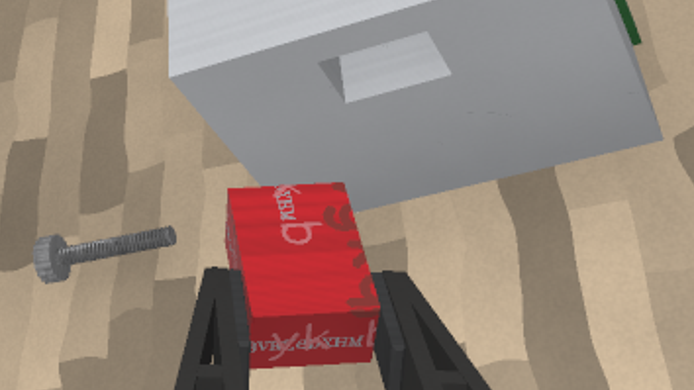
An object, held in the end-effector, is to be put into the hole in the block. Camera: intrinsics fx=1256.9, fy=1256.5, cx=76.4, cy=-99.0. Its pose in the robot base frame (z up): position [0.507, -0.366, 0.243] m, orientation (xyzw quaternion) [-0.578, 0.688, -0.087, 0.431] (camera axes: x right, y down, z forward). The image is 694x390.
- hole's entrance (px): (384, 68)
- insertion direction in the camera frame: [0.04, -0.72, 0.69]
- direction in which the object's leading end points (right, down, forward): [-0.05, -0.57, 0.82]
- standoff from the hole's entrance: 23.9 mm
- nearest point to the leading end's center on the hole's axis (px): (405, 197)
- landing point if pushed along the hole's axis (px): (272, 84)
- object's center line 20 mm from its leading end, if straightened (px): (293, 335)
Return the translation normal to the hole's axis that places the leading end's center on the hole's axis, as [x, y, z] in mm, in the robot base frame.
[0.0, -18.1, -4.1]
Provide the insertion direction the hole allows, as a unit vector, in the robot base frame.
[1.00, 0.00, 0.00]
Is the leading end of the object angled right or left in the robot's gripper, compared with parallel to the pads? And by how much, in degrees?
left, 5°
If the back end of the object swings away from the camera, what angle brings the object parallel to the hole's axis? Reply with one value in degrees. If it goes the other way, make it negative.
10
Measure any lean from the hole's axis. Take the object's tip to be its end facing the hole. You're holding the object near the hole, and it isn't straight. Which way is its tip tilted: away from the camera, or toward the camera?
away
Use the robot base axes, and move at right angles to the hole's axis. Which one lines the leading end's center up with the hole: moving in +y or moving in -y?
-y
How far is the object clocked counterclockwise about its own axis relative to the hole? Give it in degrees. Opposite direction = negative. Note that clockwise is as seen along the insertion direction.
-28
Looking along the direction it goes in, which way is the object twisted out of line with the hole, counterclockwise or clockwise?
It's twisted 28° clockwise out of line.
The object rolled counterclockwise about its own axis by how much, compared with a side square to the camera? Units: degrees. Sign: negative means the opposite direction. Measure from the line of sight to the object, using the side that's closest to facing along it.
-13
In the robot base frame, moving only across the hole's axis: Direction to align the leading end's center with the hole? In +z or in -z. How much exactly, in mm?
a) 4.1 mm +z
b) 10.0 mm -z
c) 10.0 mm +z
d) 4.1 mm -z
d
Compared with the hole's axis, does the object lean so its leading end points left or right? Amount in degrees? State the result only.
left, 7°
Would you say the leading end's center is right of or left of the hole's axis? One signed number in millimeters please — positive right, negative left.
-18.5
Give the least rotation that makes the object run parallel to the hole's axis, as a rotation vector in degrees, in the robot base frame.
[0, -7, -10]
